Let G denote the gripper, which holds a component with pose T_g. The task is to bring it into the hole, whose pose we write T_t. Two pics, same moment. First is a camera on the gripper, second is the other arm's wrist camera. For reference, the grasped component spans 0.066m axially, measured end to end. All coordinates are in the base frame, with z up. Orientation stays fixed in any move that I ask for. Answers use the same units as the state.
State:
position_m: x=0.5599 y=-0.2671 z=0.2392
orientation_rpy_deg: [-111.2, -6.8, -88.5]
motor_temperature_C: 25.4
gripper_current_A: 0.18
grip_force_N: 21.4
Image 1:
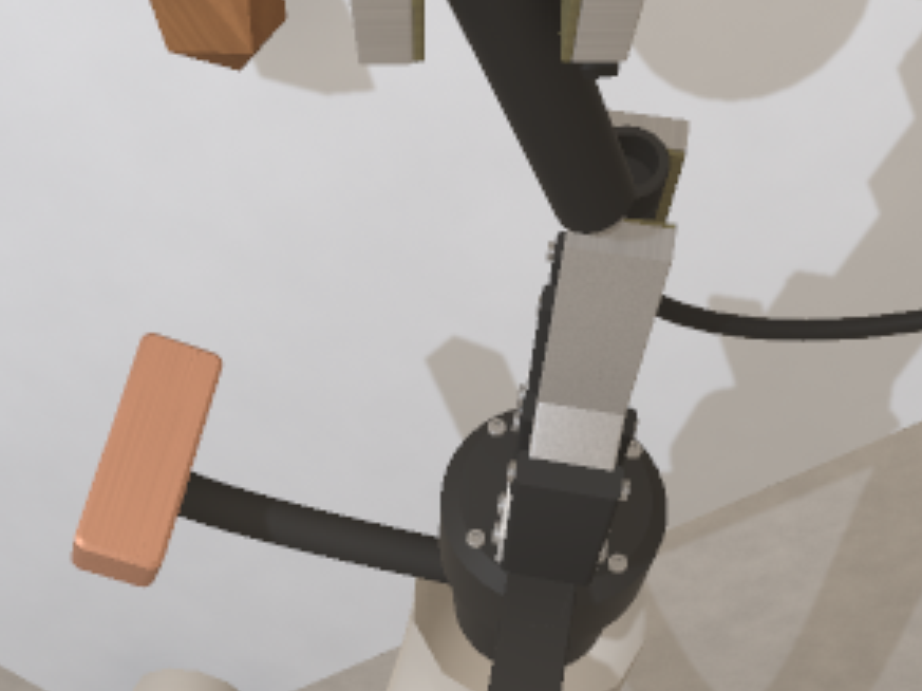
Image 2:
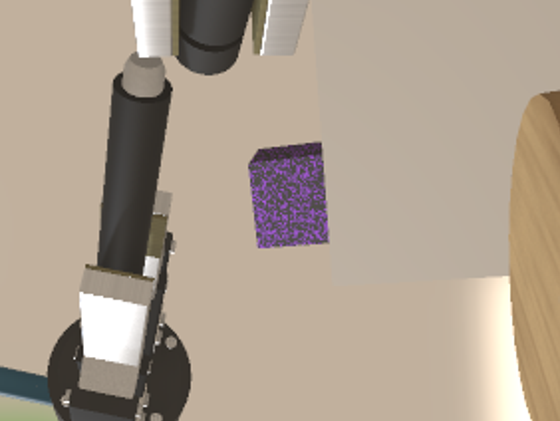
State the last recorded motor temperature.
25.4 C
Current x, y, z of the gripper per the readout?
x=0.5599 y=-0.2671 z=0.2392
